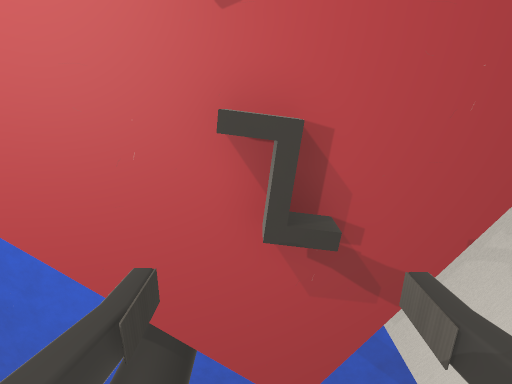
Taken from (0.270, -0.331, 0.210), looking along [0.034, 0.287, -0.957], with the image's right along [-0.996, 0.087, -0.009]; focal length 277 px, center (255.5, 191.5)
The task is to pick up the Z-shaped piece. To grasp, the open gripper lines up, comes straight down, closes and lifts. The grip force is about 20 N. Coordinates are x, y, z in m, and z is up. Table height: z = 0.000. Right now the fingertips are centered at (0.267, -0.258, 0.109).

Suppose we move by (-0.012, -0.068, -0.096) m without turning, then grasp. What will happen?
It's held firmly, and lifts cleanly.
